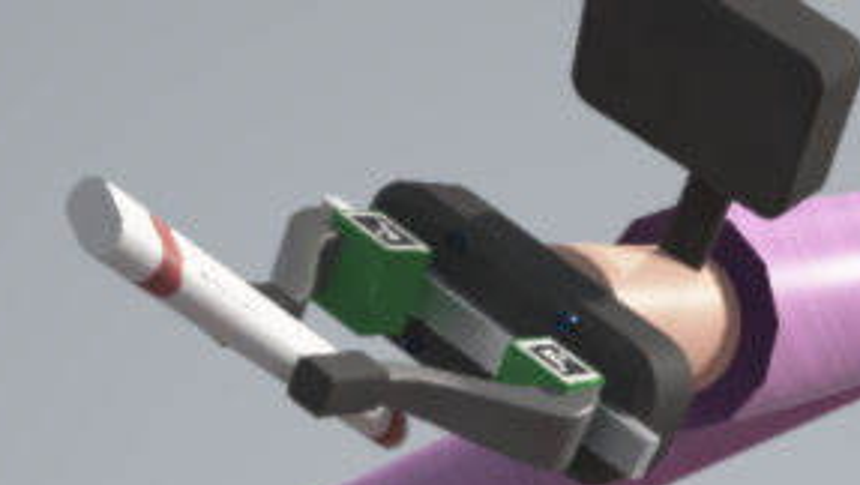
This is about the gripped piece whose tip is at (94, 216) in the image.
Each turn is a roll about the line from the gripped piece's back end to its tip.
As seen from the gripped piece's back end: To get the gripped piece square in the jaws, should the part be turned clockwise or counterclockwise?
clockwise
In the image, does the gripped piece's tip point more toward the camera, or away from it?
toward
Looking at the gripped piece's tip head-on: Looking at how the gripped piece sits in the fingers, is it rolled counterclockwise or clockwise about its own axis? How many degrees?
clockwise, 22.7°
